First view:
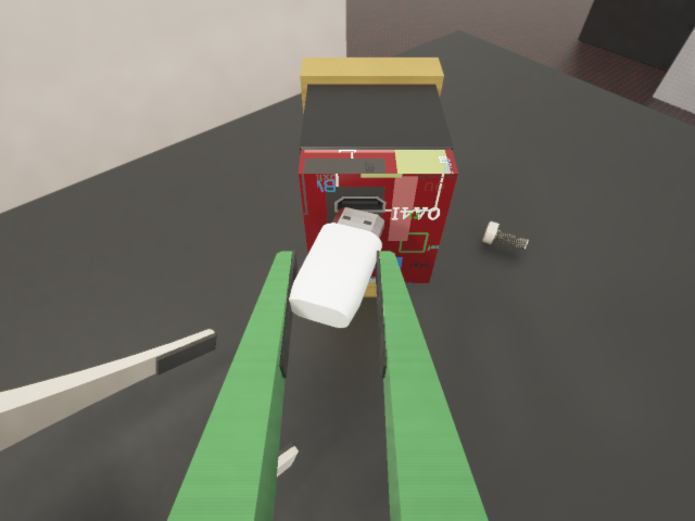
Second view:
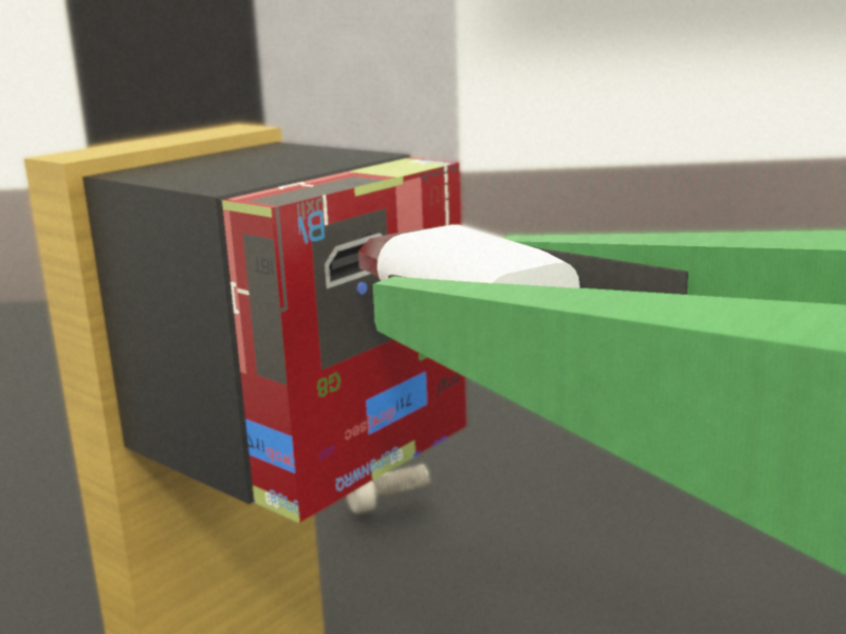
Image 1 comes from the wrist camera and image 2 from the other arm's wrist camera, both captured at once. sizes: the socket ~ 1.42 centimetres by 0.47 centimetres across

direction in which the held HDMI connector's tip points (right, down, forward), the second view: [-0.52, -0.25, 0.82]
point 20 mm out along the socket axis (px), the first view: [361, 253]
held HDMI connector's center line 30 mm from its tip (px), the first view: [325, 296]
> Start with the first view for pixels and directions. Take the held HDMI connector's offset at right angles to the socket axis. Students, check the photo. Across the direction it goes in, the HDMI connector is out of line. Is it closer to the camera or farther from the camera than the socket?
Closer
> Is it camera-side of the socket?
Yes.
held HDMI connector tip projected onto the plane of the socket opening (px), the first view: [360, 196]
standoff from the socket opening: 8 mm
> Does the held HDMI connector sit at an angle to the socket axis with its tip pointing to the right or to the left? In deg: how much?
right, 18 degrees
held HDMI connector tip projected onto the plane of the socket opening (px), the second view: [358, 240]
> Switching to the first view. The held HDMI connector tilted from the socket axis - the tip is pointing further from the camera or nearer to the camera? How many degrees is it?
further, 1 degree
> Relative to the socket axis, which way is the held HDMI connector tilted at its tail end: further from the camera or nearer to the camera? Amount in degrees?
nearer, 1 degree
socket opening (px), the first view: [360, 204]
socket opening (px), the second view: [359, 258]
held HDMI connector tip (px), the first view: [361, 216]
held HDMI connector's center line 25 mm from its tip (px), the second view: [486, 280]
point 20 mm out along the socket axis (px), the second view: [453, 276]
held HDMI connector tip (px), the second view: [396, 246]
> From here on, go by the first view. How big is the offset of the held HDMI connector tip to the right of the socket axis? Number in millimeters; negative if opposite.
0
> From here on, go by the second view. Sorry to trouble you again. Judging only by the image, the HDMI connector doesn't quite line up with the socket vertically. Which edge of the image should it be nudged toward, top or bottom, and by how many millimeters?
Bottom, 3 mm
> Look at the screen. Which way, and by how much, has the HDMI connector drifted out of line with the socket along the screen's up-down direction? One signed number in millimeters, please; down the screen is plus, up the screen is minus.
-3 mm
